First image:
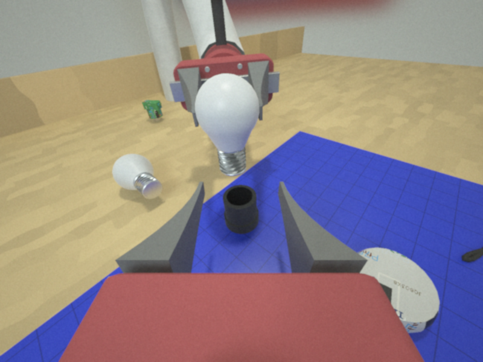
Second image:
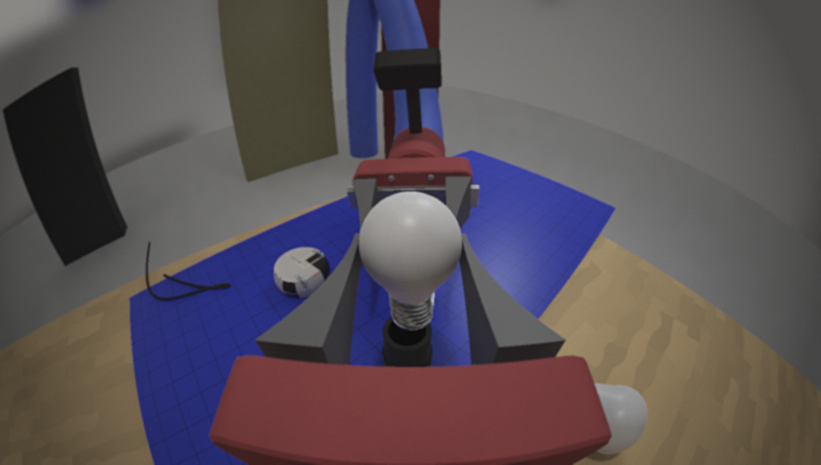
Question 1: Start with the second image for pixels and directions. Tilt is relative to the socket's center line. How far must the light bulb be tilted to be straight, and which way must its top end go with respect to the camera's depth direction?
2 degrees, top end away from the camera
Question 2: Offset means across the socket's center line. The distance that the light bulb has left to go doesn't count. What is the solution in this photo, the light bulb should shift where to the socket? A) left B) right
A
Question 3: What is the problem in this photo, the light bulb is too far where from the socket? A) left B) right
B
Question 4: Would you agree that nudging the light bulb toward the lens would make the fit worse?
Yes
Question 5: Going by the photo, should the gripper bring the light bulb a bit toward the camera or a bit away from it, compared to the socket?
A bit away from the camera, 9.0 mm.
